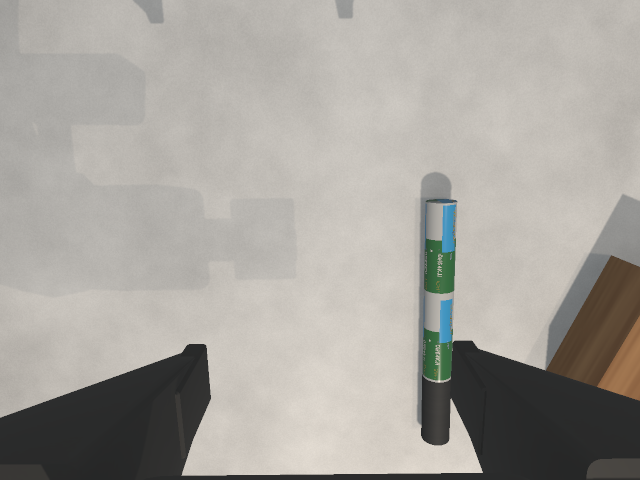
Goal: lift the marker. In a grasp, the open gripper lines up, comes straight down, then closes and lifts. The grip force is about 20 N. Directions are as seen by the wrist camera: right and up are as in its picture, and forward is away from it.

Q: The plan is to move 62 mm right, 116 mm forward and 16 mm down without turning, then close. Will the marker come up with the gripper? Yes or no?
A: No

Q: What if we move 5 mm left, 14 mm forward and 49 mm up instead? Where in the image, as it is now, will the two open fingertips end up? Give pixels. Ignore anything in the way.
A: [202, 201] and [420, 197]

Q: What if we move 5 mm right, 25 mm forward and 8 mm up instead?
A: [243, 326] and [445, 323]
